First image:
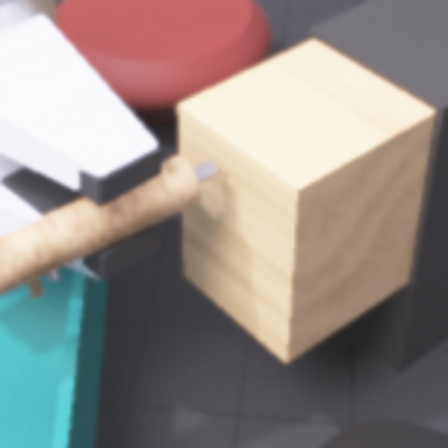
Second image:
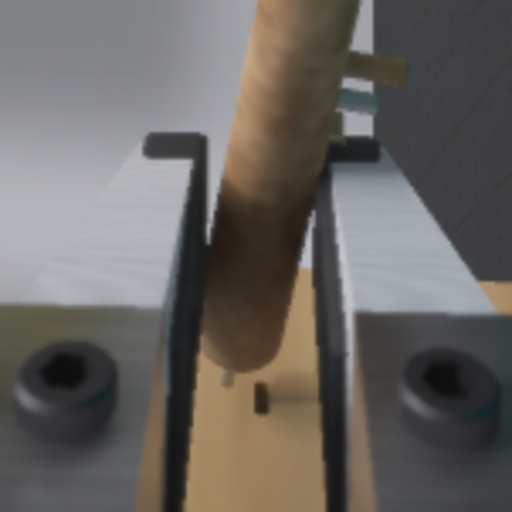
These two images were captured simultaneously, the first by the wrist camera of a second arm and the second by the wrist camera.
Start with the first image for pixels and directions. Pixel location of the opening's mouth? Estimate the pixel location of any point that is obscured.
(224, 176)
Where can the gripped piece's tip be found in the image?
(215, 166)
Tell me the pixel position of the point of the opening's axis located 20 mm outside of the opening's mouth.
(139, 221)
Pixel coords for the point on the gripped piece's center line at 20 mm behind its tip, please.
(119, 211)
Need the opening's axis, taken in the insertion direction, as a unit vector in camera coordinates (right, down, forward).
[0.77, -0.42, 0.48]
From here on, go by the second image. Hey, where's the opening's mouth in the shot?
(262, 398)
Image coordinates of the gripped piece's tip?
(228, 370)
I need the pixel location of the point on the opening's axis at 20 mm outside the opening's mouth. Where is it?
(275, 214)
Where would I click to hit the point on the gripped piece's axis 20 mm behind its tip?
(262, 214)
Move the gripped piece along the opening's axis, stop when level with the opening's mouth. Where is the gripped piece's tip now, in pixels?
(226, 393)
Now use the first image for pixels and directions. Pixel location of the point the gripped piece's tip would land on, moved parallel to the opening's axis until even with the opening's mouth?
(225, 161)
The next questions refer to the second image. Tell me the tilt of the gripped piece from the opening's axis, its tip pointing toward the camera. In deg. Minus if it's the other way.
-10
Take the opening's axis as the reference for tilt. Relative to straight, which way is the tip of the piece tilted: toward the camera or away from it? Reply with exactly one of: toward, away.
away
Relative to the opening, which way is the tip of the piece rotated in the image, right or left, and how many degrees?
Left, 7 degrees
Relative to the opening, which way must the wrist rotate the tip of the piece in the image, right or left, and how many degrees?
Right, 7 degrees
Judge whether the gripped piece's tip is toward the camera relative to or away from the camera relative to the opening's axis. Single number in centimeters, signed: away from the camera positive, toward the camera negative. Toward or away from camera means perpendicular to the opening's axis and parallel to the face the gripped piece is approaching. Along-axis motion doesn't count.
0.02
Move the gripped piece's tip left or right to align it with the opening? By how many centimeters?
0.37 cm right
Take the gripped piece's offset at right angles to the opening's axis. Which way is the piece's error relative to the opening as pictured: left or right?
Left
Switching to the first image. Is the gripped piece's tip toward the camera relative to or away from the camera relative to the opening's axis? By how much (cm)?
0.29 cm toward
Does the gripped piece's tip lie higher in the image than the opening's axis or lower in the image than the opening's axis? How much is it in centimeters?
0.23 cm higher
